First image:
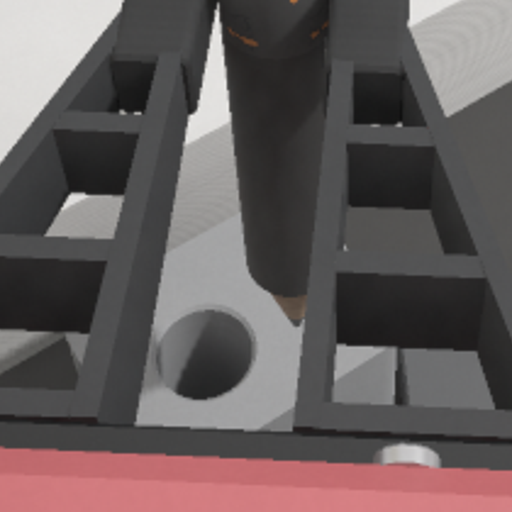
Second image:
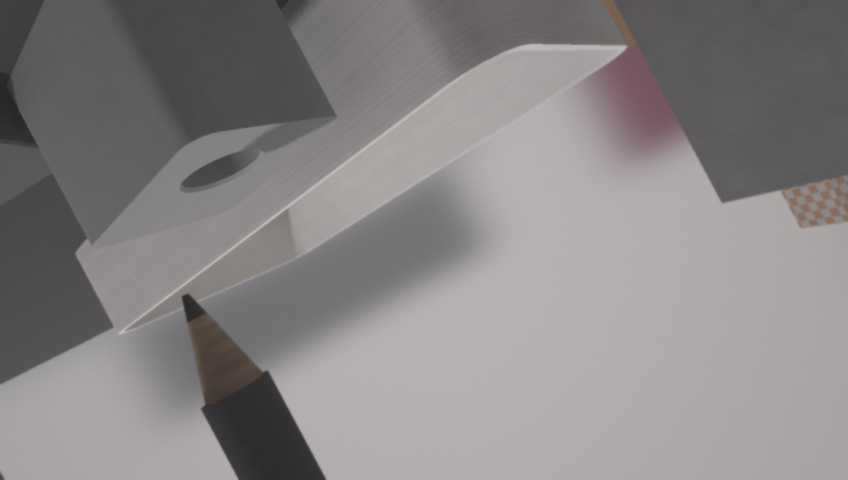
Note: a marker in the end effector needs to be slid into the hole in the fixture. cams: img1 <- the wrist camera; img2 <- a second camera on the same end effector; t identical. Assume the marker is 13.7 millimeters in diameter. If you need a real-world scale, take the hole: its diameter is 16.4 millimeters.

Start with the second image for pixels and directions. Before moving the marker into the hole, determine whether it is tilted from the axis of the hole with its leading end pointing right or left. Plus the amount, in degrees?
0 deg

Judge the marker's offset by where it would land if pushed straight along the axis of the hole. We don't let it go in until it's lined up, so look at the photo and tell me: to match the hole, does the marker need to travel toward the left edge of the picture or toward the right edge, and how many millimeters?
Toward the right edge, 17.1 mm

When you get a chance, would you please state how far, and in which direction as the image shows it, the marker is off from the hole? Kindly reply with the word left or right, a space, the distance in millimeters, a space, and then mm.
left 17.1 mm

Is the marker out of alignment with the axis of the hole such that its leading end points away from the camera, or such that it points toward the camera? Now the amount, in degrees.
0 deg
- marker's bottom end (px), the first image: [296, 323]
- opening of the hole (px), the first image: [204, 351]
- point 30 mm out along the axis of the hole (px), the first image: [188, 259]
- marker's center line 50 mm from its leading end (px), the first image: [285, 136]
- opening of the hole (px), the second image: [223, 171]
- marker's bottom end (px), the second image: [184, 294]
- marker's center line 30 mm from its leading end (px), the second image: [258, 432]
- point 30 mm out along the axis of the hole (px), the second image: [294, 304]
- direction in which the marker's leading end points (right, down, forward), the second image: [-0.47, -0.88, 0.00]
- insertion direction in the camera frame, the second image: [-0.47, -0.88, 0.00]
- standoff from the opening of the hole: 0.0185 m
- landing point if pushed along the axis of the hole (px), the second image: [139, 209]
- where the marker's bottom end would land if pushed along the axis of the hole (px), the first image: [300, 377]
